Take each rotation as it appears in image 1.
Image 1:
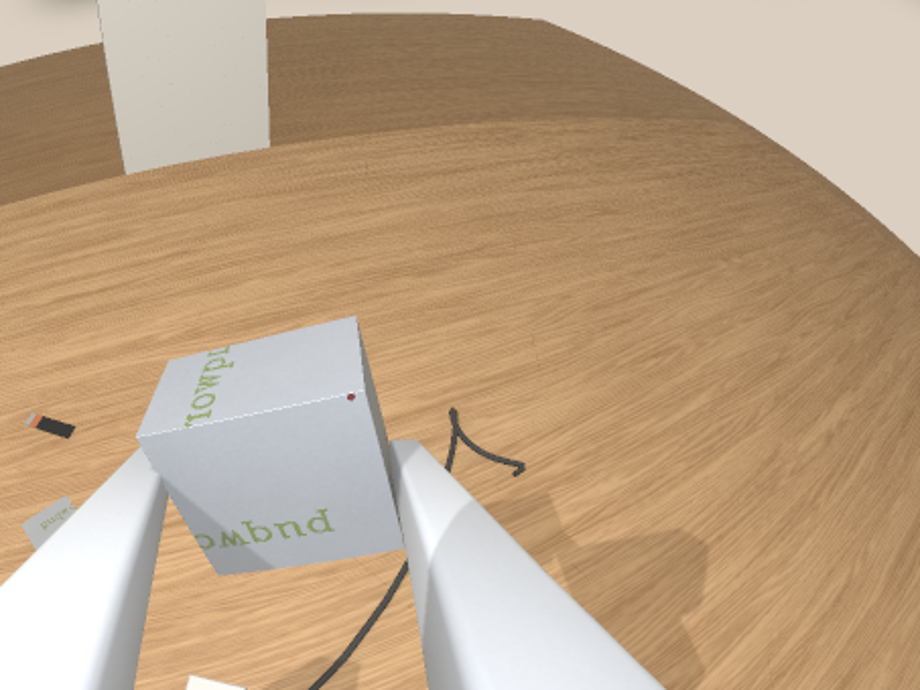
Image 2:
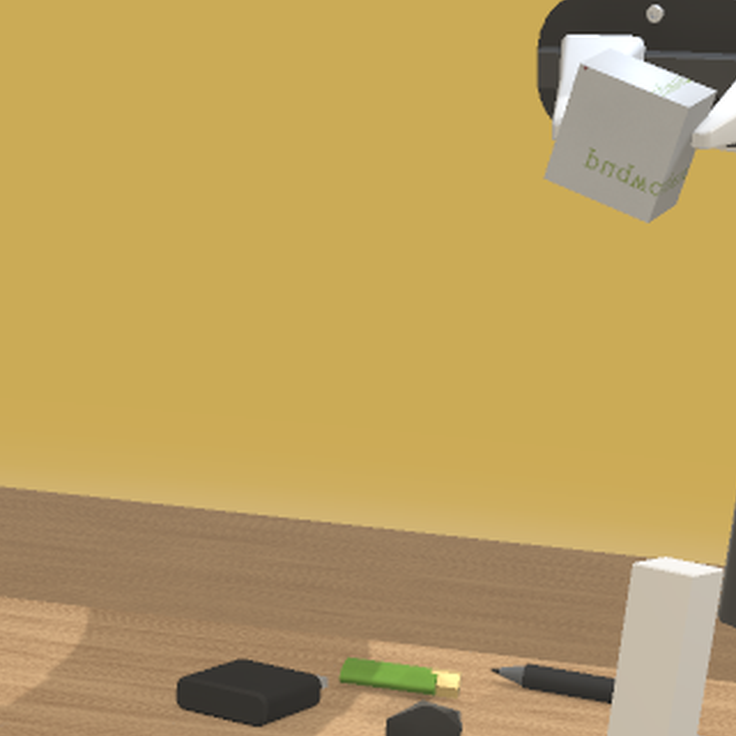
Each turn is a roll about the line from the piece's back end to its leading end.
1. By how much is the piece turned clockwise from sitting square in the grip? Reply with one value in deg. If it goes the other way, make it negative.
-17
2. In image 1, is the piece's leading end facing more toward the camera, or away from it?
away
